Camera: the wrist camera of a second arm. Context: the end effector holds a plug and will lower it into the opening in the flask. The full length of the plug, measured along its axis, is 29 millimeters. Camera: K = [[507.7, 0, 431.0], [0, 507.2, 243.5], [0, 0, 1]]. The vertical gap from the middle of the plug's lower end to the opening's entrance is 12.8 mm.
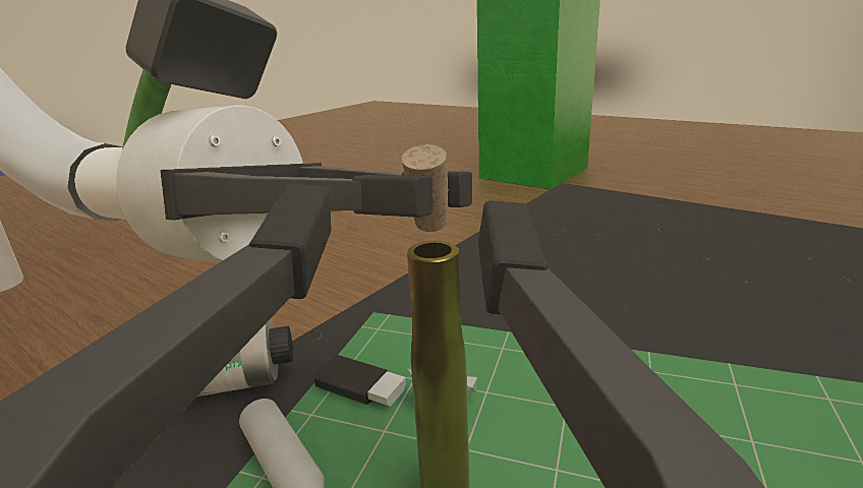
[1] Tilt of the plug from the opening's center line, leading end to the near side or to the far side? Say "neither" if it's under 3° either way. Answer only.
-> Far side
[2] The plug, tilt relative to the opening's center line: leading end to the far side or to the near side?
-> Far side
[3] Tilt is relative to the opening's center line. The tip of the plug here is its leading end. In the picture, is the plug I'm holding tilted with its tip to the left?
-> No
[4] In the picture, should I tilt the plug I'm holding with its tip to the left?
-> Yes
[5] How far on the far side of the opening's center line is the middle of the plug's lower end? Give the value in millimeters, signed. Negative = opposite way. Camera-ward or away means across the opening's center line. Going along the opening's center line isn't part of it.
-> -1.1
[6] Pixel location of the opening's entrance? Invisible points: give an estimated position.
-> (432, 250)
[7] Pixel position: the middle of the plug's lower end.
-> (431, 221)
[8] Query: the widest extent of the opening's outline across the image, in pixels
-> 38
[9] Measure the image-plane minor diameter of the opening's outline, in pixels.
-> 16
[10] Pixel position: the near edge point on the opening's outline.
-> (433, 258)
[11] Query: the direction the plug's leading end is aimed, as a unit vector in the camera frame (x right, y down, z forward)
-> [0.09, 0.73, 0.67]
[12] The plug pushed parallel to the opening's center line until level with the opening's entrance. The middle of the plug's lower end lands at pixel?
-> (433, 251)
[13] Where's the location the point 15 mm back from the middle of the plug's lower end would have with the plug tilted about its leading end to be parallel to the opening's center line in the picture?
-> (429, 183)
